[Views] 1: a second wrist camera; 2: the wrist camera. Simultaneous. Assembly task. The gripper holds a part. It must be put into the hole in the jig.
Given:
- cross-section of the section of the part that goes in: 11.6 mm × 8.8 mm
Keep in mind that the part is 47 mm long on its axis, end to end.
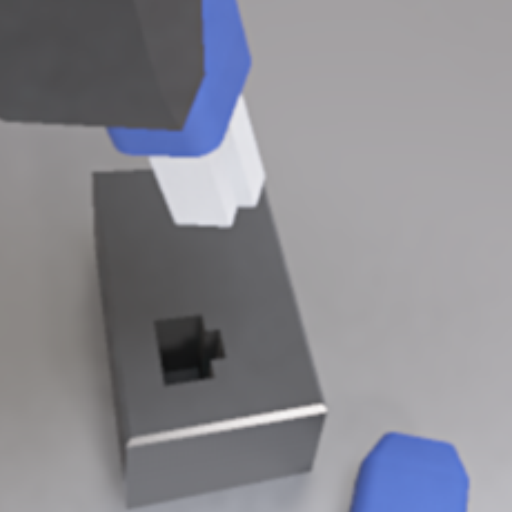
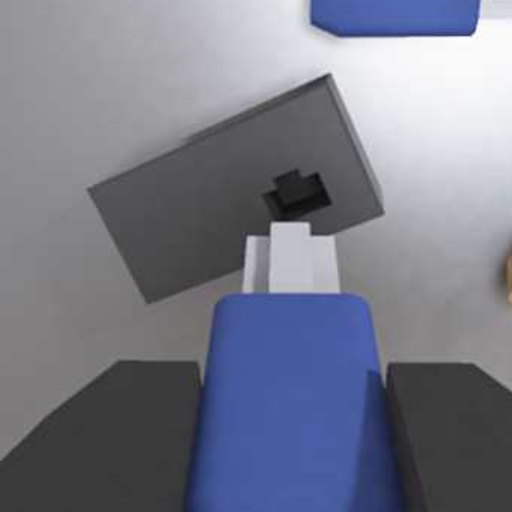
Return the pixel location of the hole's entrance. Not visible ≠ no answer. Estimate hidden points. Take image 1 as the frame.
(183, 349)

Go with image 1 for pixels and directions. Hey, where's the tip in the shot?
(216, 190)

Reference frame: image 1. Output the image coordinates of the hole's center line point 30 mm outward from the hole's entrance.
(192, 216)

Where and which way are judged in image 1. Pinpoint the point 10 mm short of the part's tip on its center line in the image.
(197, 133)

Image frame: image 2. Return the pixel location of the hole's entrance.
(296, 199)

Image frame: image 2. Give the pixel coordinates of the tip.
(290, 255)

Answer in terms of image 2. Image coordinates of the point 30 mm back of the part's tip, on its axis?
(292, 435)

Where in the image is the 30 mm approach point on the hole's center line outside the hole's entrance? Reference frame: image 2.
(279, 253)

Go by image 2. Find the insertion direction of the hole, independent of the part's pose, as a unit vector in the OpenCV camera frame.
[0.17, -0.27, 0.95]

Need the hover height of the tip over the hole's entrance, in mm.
38.6 mm

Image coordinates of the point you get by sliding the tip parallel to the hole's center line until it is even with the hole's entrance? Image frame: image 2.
(309, 184)

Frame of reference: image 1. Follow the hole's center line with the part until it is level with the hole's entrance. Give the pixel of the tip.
(200, 366)

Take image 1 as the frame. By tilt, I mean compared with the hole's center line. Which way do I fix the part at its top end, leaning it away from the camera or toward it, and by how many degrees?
Away from the camera, 3°

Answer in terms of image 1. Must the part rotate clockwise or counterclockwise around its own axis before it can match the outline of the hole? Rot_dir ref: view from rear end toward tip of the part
counterclockwise

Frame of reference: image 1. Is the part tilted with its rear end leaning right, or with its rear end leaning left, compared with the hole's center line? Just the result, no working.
left

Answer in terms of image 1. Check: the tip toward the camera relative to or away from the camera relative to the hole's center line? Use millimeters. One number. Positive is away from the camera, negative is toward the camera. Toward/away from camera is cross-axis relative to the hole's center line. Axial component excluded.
-3.2

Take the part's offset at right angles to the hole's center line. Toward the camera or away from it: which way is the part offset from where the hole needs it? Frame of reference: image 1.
Toward

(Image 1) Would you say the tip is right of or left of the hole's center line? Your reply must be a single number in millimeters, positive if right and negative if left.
2.6

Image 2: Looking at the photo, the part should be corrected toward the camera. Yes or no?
No

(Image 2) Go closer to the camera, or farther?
Farther.

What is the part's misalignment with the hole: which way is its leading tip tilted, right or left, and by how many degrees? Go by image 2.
Left, 10 degrees

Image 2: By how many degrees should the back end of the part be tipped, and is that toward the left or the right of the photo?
10°, toward the left.
